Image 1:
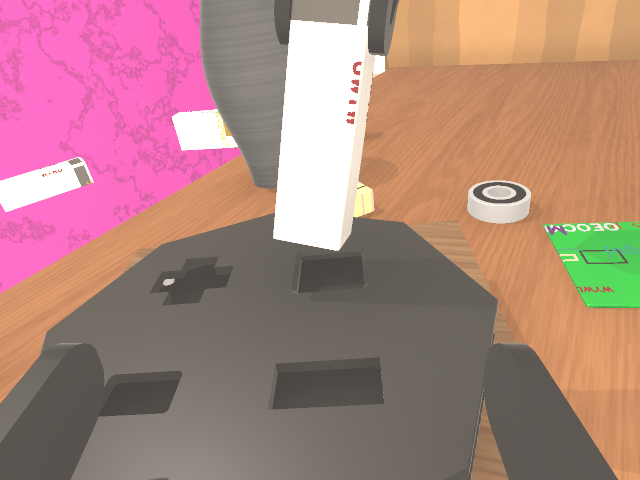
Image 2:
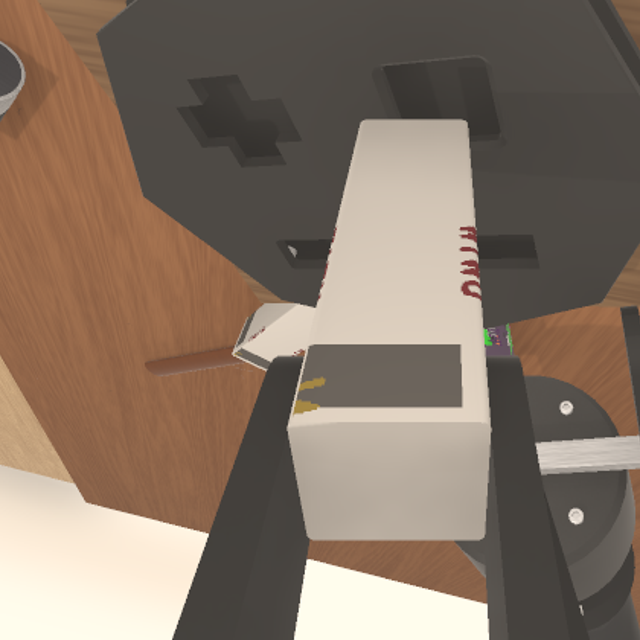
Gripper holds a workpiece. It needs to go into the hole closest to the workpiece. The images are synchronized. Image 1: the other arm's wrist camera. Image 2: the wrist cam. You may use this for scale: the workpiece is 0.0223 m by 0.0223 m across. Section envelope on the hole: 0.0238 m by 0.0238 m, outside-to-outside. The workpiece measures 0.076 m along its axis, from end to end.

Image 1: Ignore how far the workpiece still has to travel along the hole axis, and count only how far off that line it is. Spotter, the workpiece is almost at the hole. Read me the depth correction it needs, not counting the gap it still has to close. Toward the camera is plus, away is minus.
-2.2 mm
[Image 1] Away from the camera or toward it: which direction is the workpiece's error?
Toward the camera.
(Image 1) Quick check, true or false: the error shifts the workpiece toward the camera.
True
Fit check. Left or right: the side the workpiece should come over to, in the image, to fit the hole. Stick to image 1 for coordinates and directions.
Right
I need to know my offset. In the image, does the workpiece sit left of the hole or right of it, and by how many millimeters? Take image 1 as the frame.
Left of it, 4.0 mm
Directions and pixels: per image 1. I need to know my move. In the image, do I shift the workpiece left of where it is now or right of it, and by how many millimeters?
Right of it, 4.0 mm
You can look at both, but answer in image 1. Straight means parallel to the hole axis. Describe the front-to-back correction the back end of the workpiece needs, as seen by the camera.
Leaning toward the camera
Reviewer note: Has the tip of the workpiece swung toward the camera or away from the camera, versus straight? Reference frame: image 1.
The tip has swung 12.2° toward the camera.
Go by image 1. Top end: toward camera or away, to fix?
toward
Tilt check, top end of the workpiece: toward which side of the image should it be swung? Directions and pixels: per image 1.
Left
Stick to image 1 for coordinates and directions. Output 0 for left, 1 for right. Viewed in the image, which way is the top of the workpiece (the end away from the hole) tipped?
1
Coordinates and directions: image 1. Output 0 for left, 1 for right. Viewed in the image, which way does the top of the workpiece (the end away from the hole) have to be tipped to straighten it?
0
